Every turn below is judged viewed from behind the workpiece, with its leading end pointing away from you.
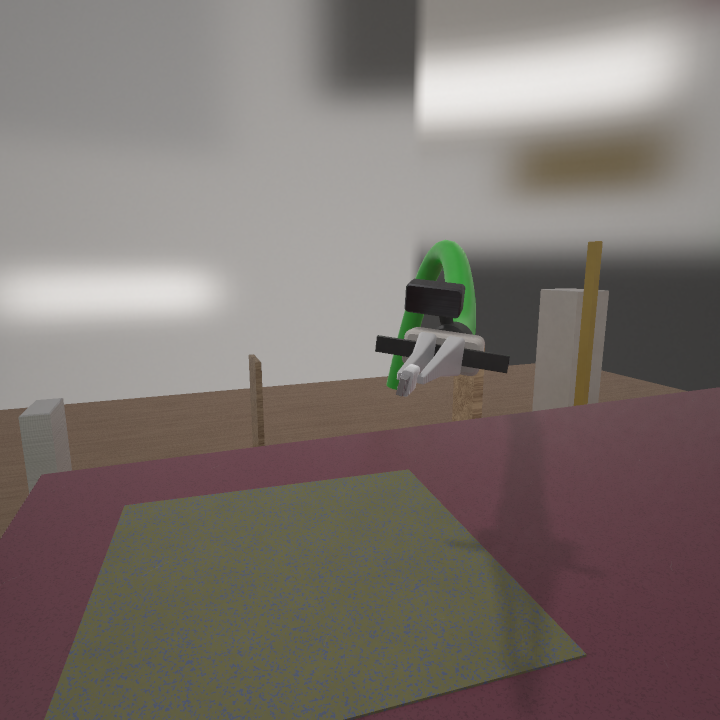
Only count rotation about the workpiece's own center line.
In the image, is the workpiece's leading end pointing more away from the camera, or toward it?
toward
